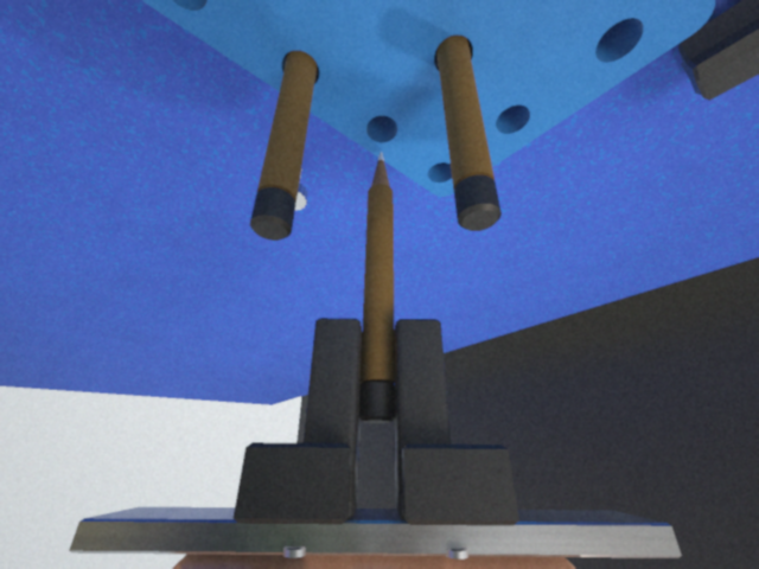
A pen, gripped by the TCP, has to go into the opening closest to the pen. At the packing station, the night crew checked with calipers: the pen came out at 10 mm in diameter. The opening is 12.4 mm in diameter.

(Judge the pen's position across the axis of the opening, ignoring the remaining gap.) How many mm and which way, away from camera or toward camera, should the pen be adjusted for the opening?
10 mm toward the camera.
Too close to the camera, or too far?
Too far.
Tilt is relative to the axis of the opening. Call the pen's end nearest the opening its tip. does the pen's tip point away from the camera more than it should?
yes
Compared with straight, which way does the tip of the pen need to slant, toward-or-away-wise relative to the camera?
Toward the camera
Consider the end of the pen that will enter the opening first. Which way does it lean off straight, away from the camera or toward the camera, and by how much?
Away from the camera, 2°
